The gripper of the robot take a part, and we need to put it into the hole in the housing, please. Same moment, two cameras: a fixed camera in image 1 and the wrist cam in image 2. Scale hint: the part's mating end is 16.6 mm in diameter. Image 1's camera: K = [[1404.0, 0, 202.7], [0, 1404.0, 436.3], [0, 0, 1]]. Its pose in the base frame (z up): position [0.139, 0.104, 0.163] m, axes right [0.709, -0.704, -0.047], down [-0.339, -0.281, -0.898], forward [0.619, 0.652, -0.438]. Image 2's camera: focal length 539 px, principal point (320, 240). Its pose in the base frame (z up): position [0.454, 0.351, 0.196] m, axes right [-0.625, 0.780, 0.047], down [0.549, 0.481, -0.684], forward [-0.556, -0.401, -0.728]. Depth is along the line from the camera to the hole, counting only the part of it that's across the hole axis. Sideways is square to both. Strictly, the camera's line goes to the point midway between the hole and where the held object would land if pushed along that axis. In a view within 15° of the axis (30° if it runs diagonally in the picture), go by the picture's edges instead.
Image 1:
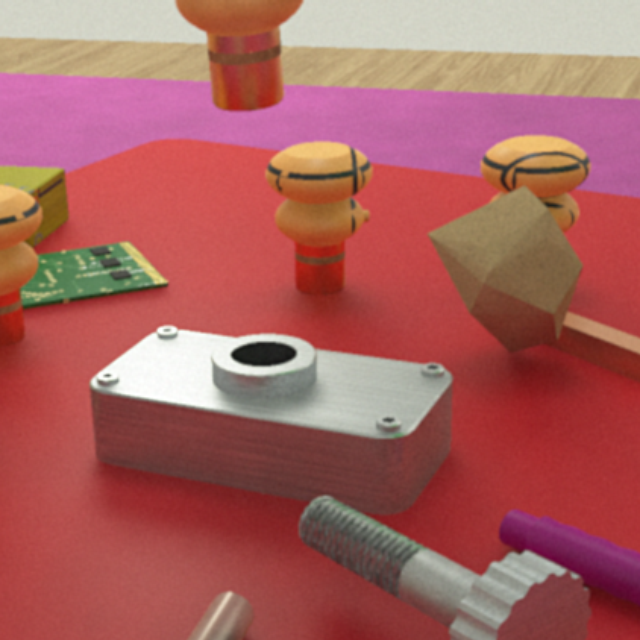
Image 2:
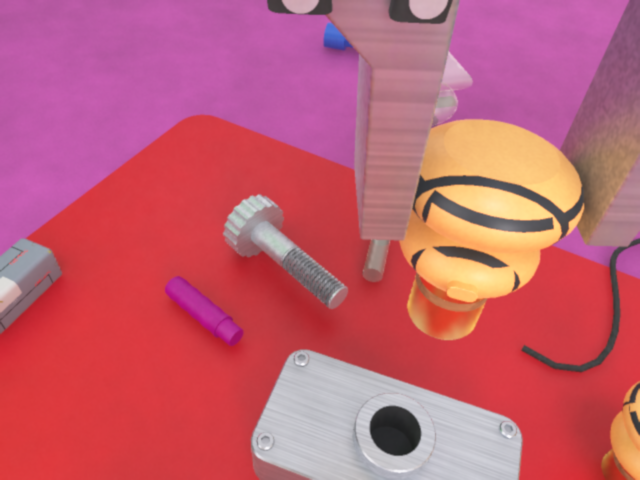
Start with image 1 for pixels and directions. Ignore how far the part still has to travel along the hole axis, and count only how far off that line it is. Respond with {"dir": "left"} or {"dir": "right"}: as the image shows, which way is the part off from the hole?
{"dir": "left"}
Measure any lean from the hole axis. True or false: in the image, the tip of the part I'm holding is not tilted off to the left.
True
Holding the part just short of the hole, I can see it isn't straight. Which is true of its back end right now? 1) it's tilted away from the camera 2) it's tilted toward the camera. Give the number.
2
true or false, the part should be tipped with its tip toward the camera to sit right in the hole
true
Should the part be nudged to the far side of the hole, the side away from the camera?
Yes
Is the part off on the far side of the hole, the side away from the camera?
No
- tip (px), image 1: (248, 101)
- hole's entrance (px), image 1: (263, 353)
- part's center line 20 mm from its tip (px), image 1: (241, 13)
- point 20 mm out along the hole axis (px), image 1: (261, 278)
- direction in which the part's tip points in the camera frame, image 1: [0.09, 0.86, 0.49]
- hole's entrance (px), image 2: (395, 429)
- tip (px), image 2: (441, 313)
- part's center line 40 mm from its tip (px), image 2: (490, 178)
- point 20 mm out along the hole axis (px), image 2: (405, 401)
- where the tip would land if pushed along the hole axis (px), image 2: (400, 427)
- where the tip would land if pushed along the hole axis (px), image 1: (256, 355)
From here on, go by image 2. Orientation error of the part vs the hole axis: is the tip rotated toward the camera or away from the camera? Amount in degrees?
toward, 4°
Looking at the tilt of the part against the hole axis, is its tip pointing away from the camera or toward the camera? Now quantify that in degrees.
toward, 4°
